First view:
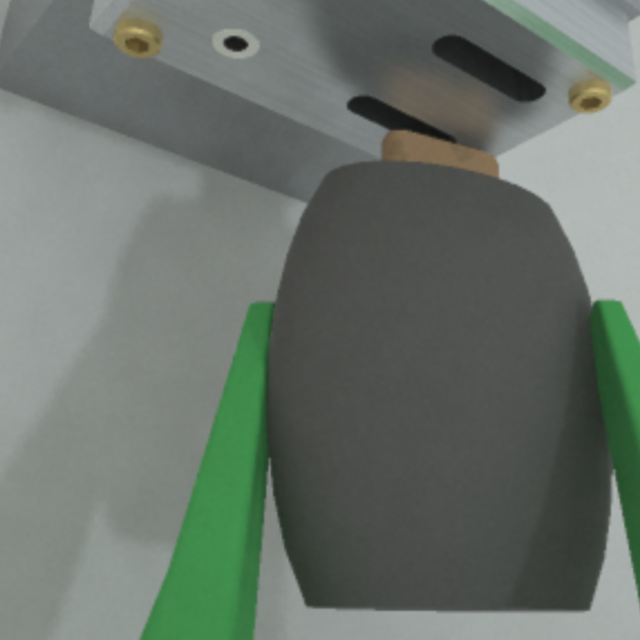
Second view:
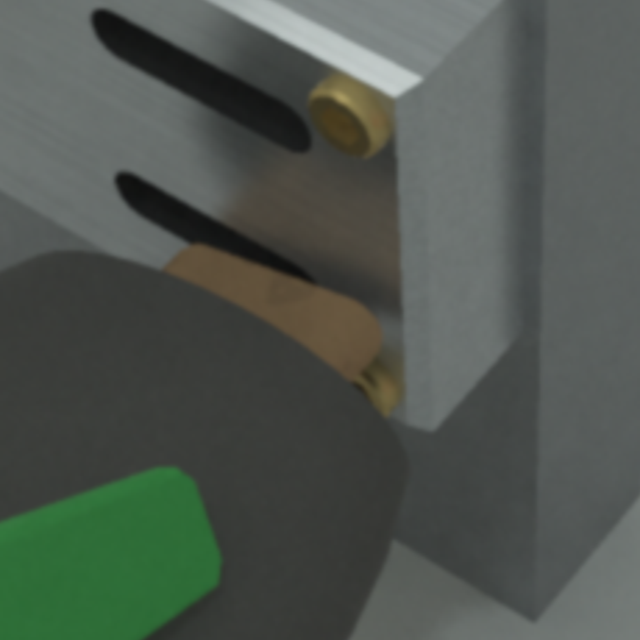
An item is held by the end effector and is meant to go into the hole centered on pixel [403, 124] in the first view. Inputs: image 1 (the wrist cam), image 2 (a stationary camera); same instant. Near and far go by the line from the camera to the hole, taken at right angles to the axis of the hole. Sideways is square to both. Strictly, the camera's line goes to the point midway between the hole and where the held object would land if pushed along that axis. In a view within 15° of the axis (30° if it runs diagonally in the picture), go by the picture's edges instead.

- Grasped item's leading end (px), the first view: [441, 148]
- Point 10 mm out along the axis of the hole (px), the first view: [403, 175]
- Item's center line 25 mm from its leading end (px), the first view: [445, 280]
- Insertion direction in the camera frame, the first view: [0.00, -0.90, 0.43]
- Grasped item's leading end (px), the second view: [283, 293]
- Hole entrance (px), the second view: [216, 240]
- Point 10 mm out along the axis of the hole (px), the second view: [144, 313]
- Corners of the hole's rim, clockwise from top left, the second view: [112, 161], [320, 277], [323, 320], [119, 204]
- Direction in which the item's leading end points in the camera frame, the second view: [0.62, -0.63, 0.47]
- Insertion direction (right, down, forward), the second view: [0.62, -0.63, 0.47]
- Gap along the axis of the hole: 0.0017 m
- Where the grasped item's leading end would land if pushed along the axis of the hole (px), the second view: [295, 281]
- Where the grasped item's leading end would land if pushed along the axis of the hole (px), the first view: [441, 140]
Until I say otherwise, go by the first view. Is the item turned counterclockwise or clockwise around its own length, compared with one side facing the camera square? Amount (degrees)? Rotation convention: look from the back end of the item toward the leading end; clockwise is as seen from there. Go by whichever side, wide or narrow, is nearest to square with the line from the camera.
31° clockwise
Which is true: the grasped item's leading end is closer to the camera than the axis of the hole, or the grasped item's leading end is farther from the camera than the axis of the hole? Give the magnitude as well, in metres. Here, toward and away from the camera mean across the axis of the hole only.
0.0057 m farther
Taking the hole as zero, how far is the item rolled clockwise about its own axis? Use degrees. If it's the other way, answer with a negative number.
-14
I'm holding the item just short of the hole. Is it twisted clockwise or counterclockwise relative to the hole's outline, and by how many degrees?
Counterclockwise, 14 degrees.
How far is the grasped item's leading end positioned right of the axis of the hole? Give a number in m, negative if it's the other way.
0.0066
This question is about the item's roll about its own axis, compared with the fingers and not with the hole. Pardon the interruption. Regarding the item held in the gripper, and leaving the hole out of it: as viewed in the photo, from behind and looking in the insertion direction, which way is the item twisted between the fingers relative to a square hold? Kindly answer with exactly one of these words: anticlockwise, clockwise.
clockwise
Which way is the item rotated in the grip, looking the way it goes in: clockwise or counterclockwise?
clockwise
